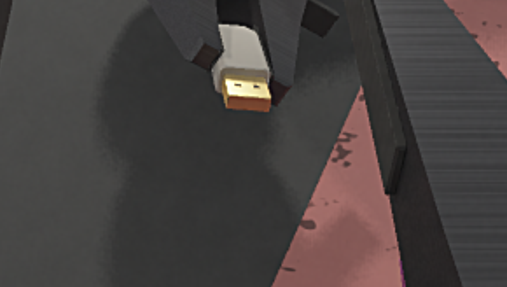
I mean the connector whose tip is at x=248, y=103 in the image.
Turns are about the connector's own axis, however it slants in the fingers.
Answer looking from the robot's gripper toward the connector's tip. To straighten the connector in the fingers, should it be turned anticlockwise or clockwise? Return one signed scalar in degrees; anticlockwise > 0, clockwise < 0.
24
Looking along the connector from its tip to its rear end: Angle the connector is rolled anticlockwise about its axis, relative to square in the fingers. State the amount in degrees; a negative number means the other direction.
24
